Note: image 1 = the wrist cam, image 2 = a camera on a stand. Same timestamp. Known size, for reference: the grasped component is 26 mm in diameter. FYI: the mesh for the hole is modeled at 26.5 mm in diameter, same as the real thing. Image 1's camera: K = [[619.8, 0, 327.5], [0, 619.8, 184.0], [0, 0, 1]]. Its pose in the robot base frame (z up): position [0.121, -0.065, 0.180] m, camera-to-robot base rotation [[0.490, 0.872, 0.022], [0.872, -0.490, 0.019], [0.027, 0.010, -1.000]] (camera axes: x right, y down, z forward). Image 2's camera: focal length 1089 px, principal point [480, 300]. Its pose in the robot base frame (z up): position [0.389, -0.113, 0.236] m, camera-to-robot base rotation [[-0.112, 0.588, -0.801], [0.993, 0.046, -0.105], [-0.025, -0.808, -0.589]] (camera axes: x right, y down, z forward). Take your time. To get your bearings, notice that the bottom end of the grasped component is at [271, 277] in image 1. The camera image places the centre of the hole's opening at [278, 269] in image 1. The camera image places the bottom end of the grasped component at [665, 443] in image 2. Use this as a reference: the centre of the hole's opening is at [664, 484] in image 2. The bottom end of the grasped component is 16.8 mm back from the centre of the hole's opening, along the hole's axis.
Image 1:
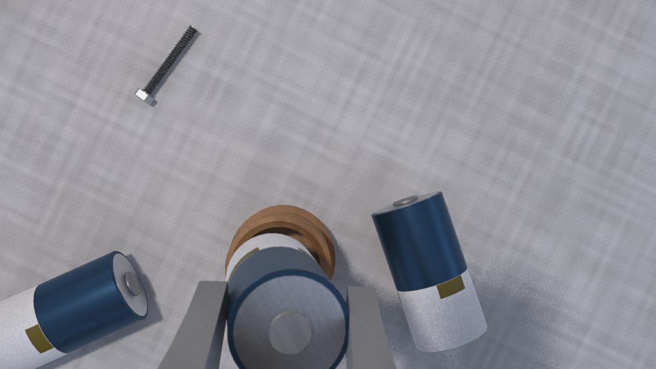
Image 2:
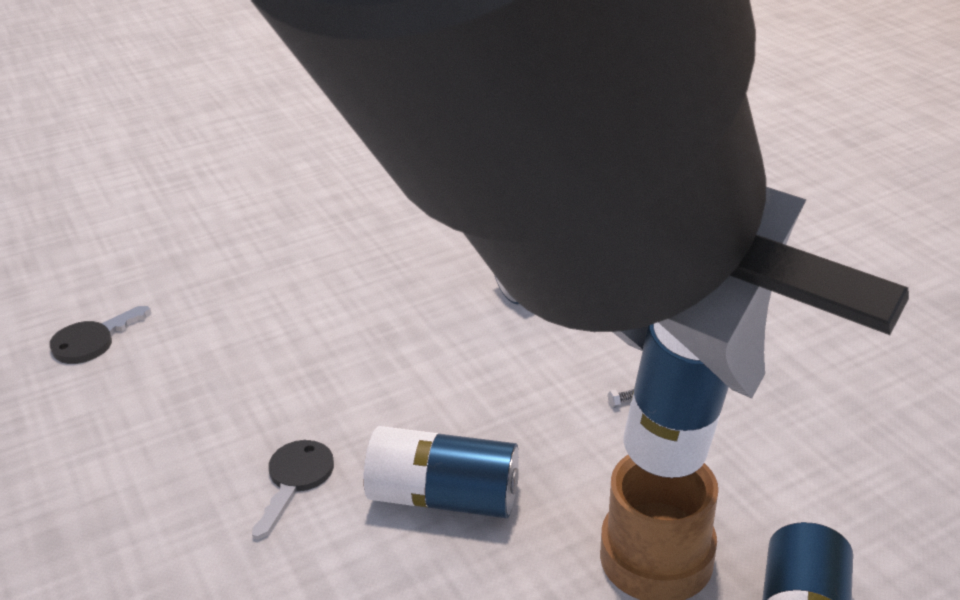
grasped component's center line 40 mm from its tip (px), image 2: [689, 354]
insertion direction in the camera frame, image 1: [-0.03, -0.01, 1.00]
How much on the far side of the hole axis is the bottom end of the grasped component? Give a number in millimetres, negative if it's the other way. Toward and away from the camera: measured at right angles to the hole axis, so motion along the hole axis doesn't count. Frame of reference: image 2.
0.5
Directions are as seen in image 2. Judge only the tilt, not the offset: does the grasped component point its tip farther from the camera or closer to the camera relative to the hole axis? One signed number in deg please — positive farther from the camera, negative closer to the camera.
7
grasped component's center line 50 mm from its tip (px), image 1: [290, 331]
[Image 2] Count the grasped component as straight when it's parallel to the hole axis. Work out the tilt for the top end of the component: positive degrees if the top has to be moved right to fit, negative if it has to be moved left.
-6°
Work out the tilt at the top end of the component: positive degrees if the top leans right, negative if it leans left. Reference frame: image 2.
+6°
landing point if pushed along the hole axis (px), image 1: [275, 269]
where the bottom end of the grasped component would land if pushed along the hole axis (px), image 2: [661, 482]
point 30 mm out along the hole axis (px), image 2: [671, 413]
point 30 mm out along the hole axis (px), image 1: [272, 286]
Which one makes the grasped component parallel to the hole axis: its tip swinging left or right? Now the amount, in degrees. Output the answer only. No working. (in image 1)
right, 8°
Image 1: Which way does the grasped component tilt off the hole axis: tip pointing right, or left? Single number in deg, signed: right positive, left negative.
-8
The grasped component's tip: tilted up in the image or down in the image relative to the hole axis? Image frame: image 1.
up
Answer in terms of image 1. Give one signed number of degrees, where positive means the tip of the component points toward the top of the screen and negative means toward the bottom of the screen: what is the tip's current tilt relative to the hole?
4
